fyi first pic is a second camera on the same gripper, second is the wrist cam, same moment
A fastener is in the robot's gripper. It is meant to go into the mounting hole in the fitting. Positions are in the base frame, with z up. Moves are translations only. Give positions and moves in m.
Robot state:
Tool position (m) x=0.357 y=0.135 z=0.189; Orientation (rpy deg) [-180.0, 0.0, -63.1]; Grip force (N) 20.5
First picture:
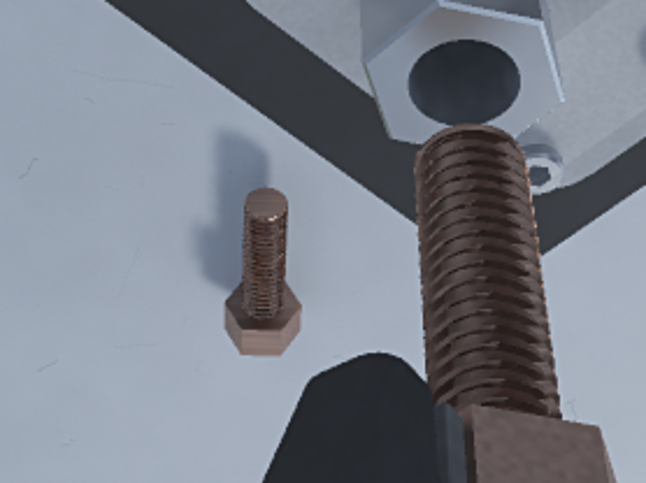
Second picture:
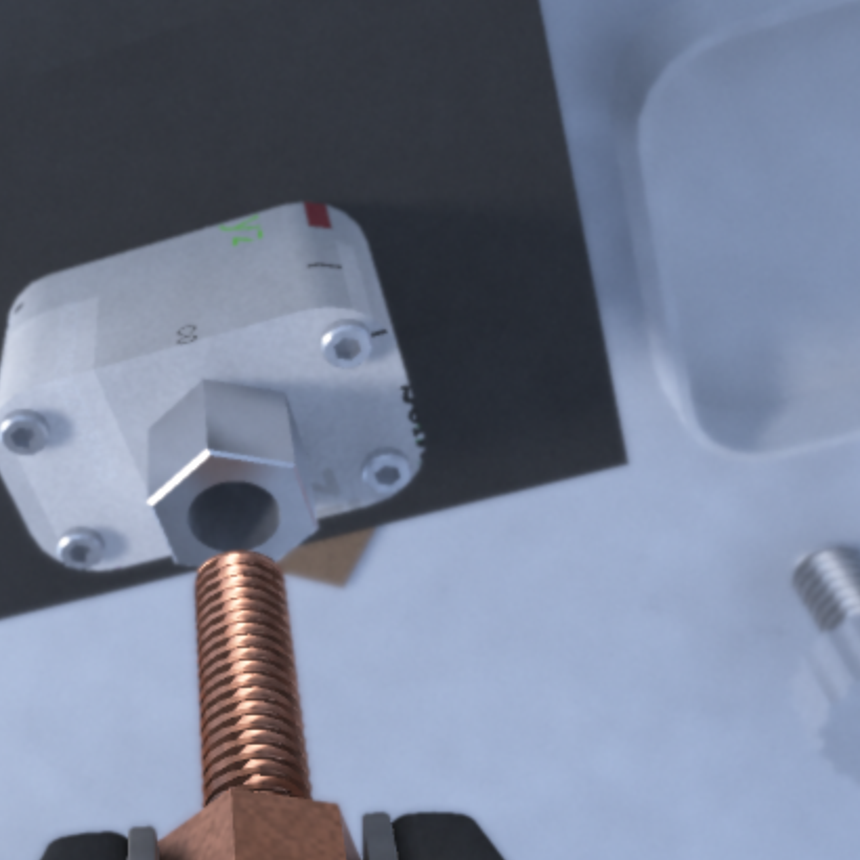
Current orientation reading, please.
[-180.0, 0.0, -63.1]
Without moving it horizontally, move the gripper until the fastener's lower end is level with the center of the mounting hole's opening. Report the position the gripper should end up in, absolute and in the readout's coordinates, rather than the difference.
x=0.357 y=0.135 z=0.179
